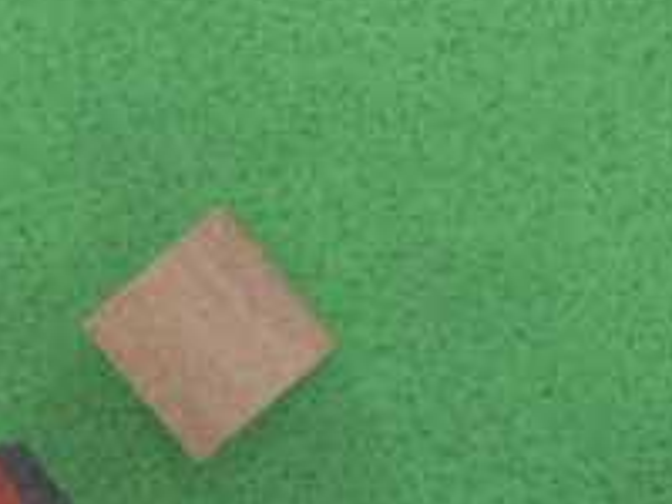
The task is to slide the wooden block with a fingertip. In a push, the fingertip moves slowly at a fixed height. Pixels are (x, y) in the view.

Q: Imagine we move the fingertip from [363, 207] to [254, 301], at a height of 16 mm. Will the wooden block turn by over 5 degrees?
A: No
